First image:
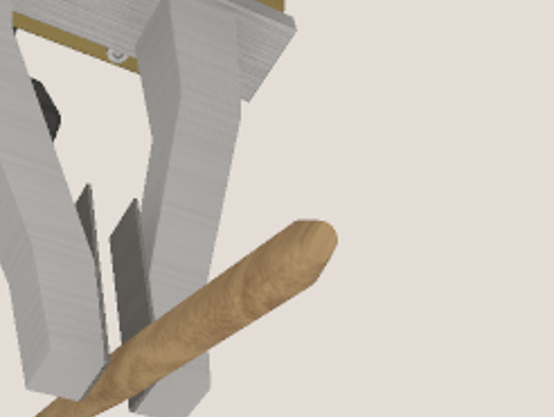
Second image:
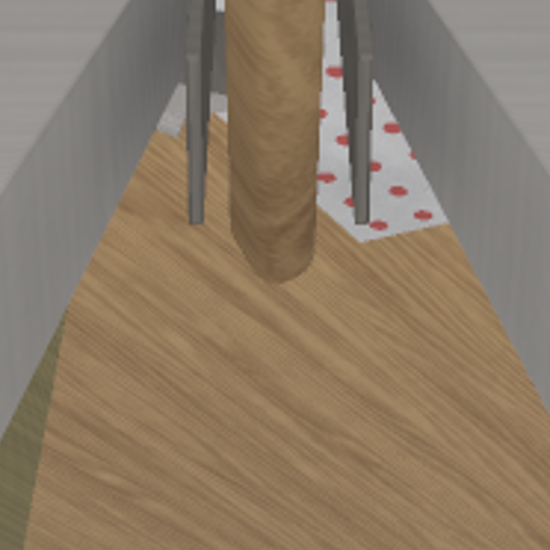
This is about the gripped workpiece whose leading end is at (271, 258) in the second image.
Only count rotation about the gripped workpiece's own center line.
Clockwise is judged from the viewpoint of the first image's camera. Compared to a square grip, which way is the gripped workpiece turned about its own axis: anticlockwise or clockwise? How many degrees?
Clockwise, 29°
